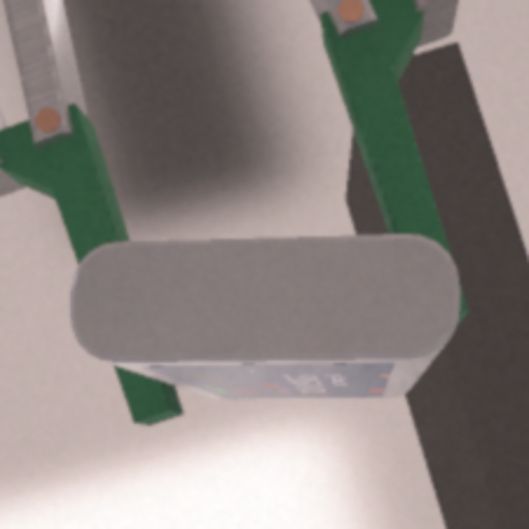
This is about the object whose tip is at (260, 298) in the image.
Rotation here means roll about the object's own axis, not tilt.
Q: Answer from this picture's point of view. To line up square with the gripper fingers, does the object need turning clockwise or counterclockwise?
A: Counterclockwise
